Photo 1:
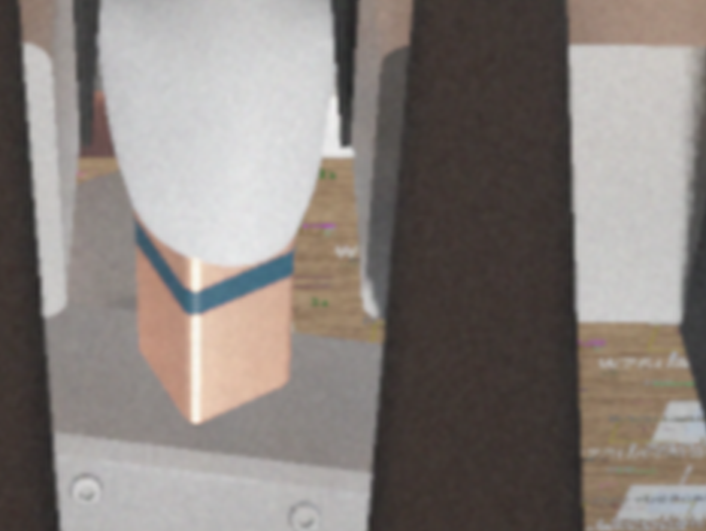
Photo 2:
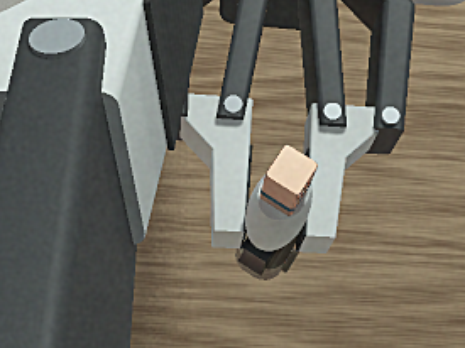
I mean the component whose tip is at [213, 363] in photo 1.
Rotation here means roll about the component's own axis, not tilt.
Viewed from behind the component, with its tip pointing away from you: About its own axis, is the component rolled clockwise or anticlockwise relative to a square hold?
anticlockwise
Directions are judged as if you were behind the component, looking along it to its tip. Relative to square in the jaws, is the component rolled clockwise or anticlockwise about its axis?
anticlockwise
